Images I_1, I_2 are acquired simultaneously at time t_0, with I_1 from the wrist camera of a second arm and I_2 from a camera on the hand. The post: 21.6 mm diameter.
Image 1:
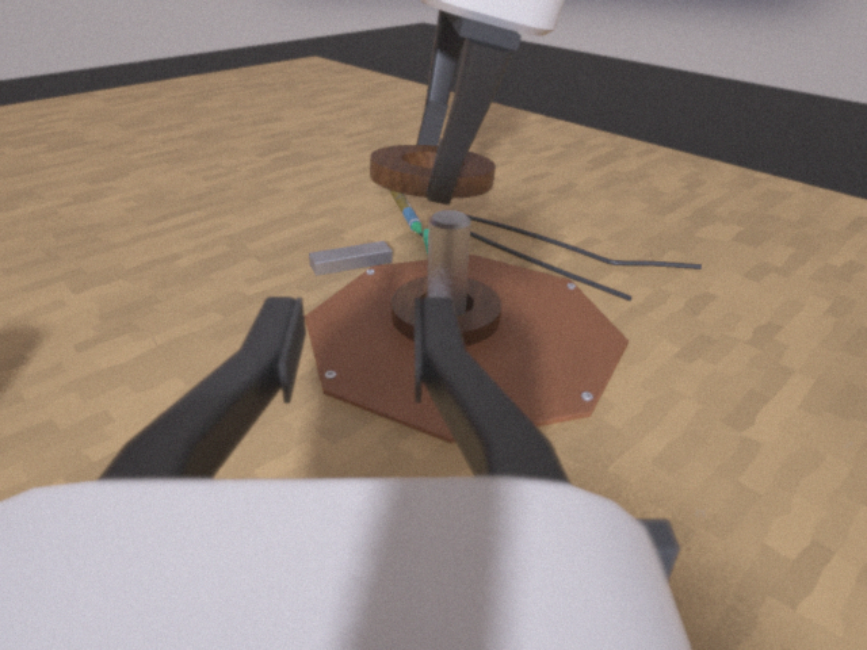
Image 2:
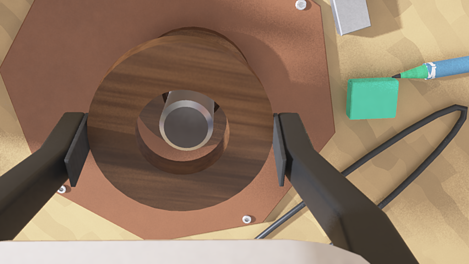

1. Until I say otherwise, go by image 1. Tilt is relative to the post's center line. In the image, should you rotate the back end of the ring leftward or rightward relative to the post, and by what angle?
Leftward, 3°

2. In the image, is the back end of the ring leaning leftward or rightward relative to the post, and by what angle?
Rightward, 3°

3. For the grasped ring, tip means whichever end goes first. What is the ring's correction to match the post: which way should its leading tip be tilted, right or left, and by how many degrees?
Right, 3 degrees

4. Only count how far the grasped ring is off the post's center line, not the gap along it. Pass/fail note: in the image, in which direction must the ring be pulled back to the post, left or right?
Right

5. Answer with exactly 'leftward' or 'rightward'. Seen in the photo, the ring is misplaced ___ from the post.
leftward

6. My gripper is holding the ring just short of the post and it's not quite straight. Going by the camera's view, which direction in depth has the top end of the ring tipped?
Away from the camera

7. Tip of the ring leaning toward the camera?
Yes

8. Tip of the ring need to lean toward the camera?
No

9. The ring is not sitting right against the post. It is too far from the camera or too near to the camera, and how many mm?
Too near to the camera, by 0.7 mm.

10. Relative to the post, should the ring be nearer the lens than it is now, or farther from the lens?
Farther

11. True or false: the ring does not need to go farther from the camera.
False
